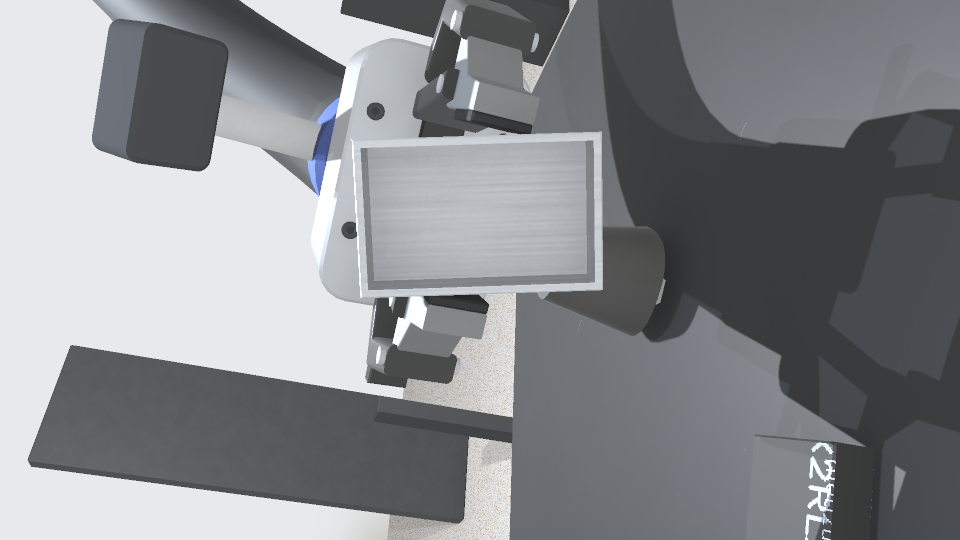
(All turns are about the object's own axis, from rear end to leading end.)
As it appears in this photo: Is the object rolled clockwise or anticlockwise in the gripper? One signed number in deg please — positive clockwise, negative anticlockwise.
-15

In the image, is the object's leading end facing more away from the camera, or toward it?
toward

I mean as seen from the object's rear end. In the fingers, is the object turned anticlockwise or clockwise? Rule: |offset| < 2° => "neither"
clockwise

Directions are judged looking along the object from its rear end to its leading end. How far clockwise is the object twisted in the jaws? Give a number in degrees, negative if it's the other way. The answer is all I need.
15
